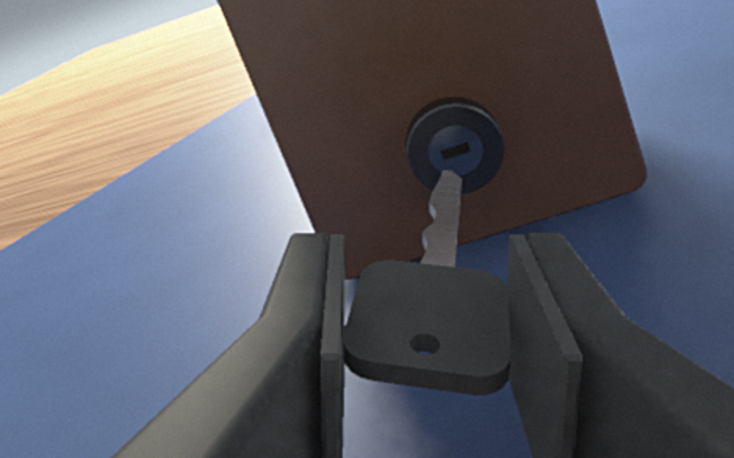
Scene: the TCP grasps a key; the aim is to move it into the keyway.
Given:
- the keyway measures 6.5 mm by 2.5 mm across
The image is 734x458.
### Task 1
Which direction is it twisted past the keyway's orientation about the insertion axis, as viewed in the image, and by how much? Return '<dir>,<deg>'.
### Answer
clockwise,20.4
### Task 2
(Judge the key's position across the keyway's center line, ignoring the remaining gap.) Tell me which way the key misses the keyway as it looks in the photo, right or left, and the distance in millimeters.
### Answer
Left, 3.0 millimeters
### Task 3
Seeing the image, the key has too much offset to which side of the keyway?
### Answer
The left
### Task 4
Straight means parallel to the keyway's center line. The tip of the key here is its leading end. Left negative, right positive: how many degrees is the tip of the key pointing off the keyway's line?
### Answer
9.2°
